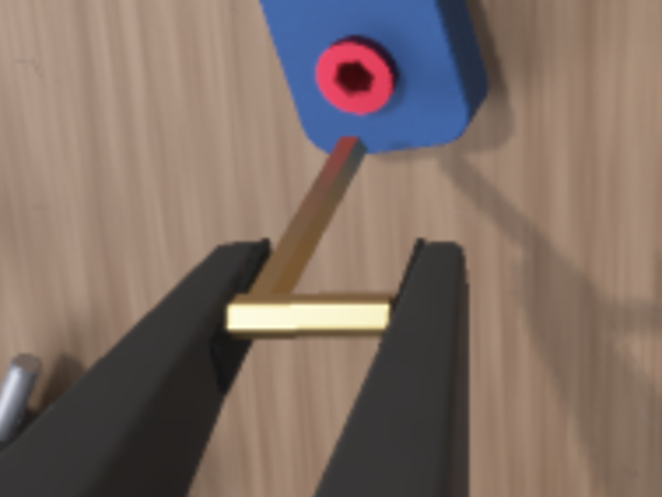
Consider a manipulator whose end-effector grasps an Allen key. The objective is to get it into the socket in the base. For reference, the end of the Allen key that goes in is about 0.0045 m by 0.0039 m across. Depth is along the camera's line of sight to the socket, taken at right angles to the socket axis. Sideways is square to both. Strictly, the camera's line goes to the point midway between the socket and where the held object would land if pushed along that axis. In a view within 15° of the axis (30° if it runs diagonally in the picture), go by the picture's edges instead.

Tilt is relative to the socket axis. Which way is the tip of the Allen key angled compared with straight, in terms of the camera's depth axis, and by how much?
Away from the camera, 8°
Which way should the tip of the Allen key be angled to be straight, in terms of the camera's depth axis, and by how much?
Toward the camera, 8°
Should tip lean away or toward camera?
toward
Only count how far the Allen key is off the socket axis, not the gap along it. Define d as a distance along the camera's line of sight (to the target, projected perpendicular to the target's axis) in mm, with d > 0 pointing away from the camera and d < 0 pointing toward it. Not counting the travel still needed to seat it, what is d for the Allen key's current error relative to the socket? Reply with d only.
4.9
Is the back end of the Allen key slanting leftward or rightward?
It slants rightward.
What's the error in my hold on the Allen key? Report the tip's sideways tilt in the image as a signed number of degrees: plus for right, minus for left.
-4°
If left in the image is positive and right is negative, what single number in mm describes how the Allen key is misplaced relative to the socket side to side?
-5.3 mm
